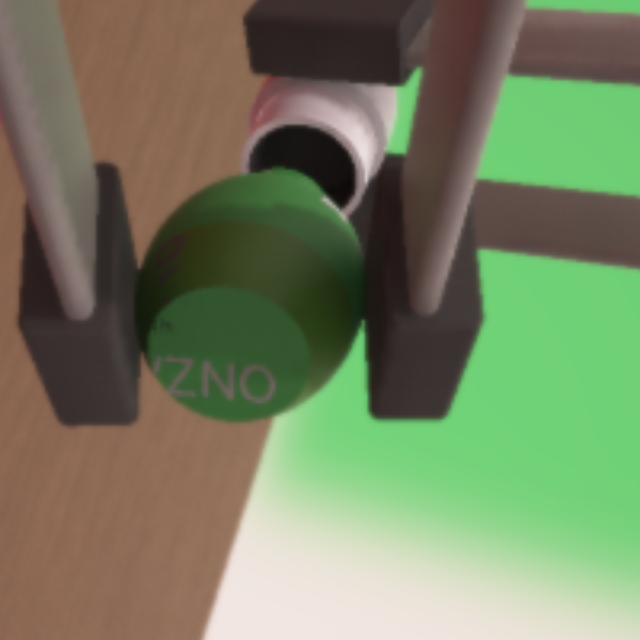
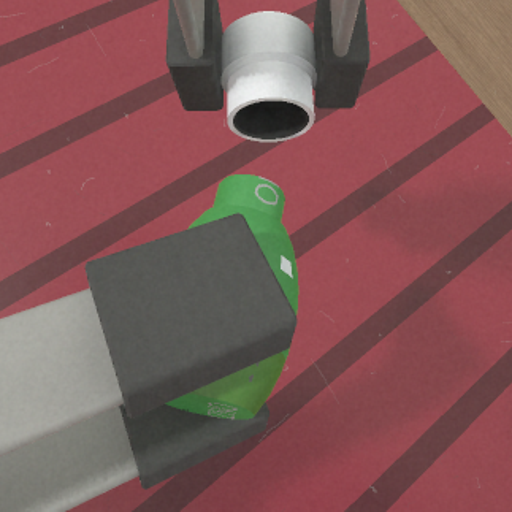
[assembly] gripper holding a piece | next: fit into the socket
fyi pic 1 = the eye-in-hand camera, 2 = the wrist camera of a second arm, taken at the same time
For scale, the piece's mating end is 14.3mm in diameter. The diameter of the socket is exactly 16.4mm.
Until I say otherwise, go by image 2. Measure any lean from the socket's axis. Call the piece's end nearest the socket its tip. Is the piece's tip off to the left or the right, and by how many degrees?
The right, 12°

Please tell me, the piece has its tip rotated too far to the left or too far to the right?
Too far to the right.

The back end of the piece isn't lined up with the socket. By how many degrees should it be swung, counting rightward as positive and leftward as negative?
+12°

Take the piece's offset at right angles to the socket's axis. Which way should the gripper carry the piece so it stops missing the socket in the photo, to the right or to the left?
It should carry it to the right.

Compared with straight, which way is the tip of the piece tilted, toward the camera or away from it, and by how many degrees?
Away from the camera, 6°

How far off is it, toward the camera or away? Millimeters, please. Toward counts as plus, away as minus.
+1.2 mm
